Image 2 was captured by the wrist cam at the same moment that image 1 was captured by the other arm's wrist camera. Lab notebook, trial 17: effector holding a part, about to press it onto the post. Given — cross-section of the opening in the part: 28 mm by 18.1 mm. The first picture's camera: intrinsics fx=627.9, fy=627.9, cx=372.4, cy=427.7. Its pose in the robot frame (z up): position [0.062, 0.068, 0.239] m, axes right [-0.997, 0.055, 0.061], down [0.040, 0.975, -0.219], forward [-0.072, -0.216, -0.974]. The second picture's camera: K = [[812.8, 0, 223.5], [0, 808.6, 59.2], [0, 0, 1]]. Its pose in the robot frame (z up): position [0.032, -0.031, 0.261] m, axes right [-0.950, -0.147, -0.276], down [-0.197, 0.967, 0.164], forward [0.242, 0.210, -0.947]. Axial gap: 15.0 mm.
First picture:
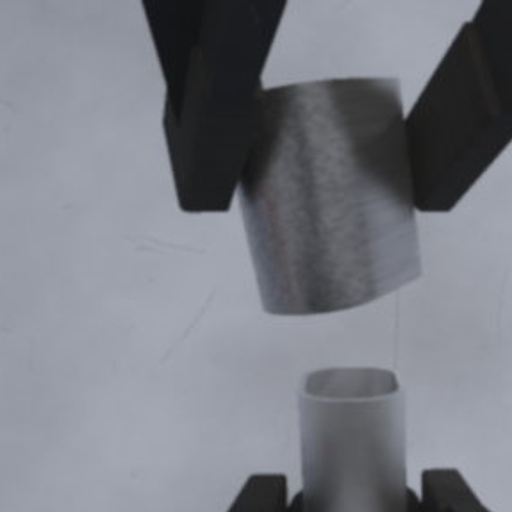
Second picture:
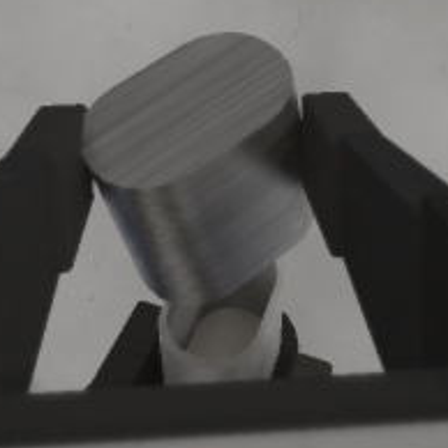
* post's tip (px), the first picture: [351, 381]
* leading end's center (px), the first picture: [345, 290]
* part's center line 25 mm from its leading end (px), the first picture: [317, 125]
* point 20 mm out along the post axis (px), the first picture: [348, 259]
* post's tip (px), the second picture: [223, 294]
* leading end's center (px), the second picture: [224, 227]
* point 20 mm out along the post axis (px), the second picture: [222, 220]
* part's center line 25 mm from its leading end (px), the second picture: [192, 126]
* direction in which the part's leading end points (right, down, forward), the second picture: [0.18, 0.71, 0.69]
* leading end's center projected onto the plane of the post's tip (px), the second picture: [225, 281]
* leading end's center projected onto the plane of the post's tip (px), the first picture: [348, 378]
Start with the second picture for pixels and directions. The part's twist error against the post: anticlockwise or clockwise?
The twist error is clockwise.
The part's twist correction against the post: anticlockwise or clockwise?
The twist correction is anticlockwise.
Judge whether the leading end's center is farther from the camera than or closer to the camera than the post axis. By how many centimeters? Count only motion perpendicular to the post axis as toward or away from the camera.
farther, 0.26 cm
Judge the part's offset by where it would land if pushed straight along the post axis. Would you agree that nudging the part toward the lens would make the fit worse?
No
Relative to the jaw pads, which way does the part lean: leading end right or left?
right
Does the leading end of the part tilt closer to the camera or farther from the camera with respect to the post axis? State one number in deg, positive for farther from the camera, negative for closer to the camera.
4
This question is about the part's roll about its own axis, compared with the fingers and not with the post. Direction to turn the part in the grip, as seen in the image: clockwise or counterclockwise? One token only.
clockwise
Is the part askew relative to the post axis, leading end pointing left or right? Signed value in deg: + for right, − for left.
10
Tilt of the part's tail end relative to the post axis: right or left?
left
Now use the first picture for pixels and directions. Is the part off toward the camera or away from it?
away
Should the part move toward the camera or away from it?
toward
